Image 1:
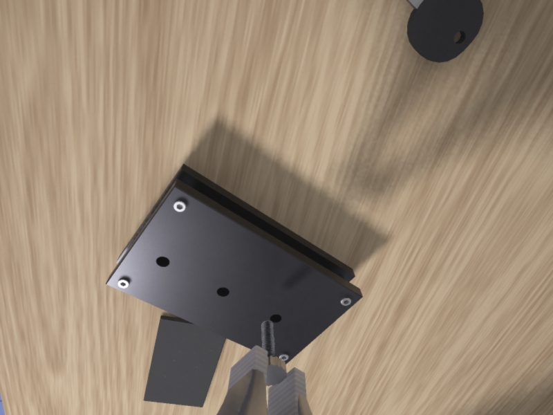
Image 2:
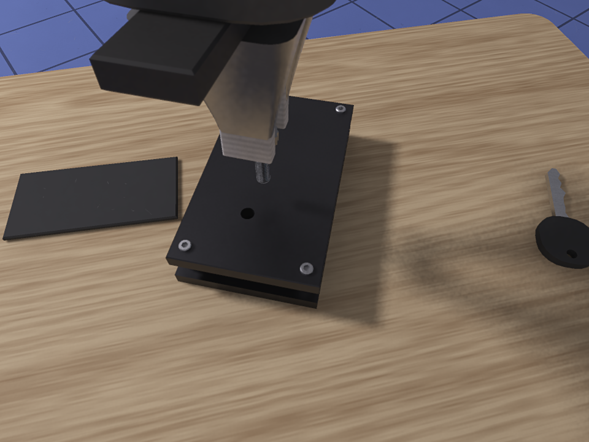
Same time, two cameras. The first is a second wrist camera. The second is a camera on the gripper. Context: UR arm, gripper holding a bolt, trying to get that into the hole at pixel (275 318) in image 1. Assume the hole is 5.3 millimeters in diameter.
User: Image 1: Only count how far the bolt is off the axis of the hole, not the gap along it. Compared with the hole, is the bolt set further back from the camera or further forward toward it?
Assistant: Further forward

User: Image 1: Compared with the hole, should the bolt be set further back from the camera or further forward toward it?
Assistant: Further back

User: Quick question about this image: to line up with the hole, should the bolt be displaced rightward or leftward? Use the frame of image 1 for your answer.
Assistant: It should be displaced rightward.

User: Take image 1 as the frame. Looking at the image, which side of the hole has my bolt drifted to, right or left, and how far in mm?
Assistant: Left, 4 mm
